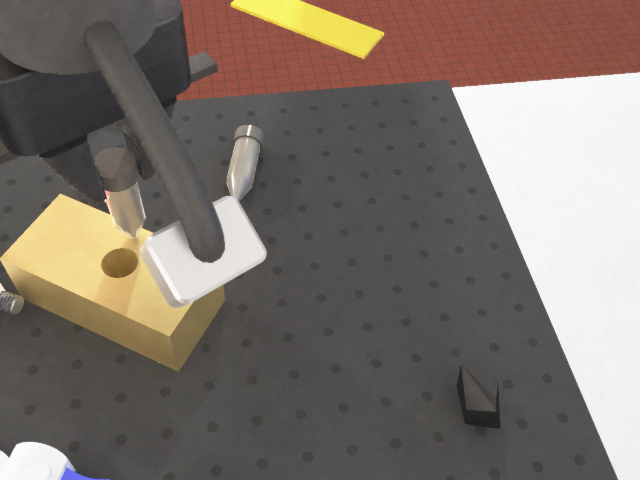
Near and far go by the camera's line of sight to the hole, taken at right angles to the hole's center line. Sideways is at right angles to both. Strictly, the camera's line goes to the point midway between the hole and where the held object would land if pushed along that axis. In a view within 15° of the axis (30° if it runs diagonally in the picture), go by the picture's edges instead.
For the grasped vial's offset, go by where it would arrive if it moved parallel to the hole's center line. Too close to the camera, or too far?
Too far.
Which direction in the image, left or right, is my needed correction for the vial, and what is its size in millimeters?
Left, 12.2 mm
